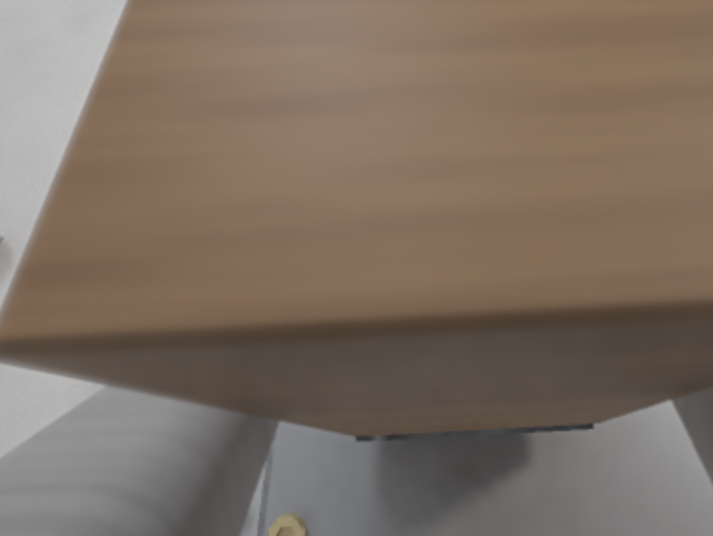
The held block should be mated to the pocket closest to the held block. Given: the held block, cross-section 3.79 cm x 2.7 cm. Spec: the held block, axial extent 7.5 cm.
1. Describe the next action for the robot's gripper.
It's lined up and straight, so push it straight in.
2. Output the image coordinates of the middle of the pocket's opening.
(469, 342)
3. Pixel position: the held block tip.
(470, 336)
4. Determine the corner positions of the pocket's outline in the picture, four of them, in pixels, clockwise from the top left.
(364, 270), (566, 258), (594, 429), (355, 442)
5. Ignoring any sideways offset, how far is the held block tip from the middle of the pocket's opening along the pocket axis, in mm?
Unclear when looking along the axis: roughly 1 to 13 mm. A side view would help.
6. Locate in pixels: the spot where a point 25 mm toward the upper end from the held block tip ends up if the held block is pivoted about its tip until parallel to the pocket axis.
(468, 297)
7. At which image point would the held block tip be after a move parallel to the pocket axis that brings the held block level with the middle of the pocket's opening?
(470, 344)
